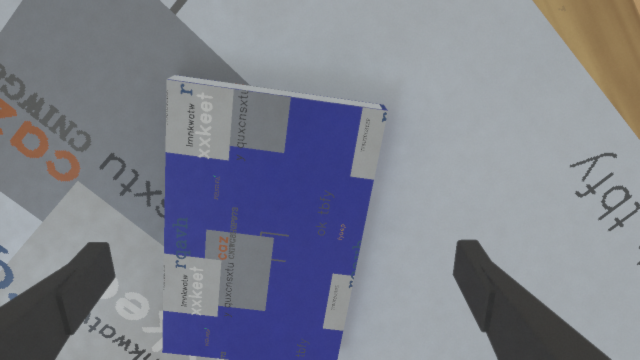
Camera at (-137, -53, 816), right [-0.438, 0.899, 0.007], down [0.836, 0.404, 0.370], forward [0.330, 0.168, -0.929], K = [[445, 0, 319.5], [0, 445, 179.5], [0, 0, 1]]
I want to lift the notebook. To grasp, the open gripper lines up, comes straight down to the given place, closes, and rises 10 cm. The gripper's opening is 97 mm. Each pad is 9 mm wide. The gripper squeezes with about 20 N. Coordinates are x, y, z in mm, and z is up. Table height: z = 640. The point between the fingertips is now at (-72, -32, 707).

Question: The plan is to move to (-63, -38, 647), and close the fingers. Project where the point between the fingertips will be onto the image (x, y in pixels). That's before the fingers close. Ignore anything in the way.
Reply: (270, 192)

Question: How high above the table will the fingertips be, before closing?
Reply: 7 mm

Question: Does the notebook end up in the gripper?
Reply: Yes

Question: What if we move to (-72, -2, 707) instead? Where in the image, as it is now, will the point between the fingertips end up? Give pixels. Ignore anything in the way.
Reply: (376, 296)

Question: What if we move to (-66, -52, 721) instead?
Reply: (195, 279)
